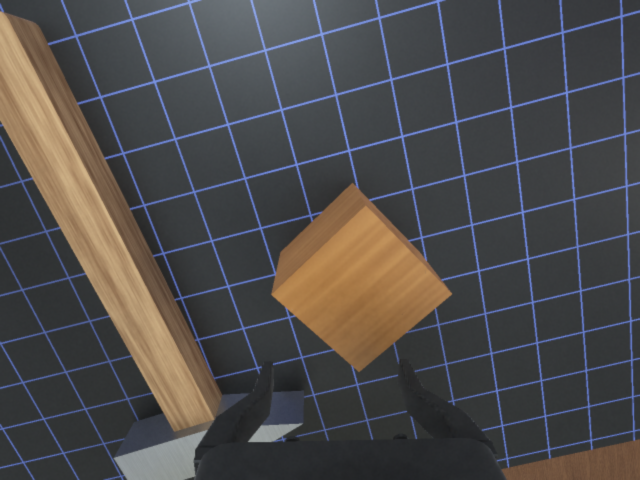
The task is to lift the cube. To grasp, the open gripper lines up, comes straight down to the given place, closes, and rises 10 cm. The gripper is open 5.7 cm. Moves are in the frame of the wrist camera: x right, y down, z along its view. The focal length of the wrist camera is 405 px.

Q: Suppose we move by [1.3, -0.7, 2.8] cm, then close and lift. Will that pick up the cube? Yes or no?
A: No
